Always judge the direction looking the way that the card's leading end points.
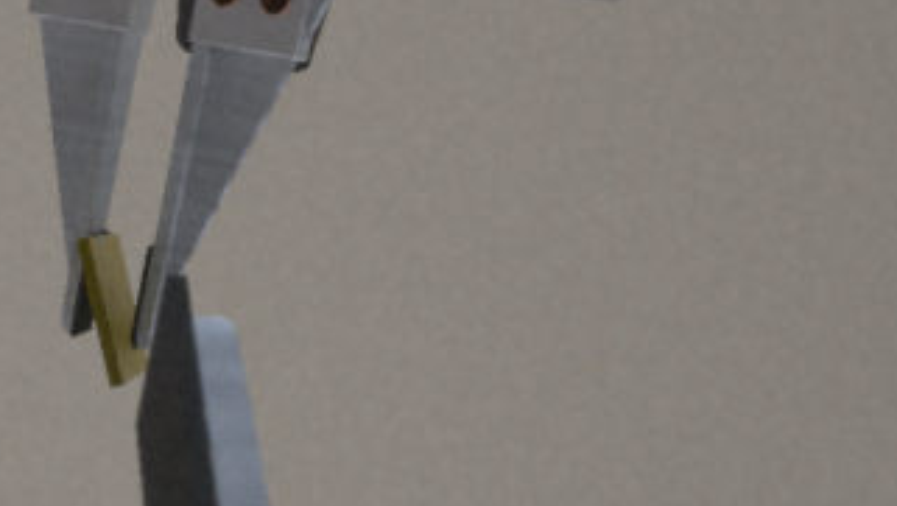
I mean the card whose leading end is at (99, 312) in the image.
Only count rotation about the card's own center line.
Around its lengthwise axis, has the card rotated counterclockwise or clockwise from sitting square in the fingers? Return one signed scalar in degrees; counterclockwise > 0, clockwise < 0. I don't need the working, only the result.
-25
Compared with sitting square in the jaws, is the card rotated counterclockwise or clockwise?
Clockwise
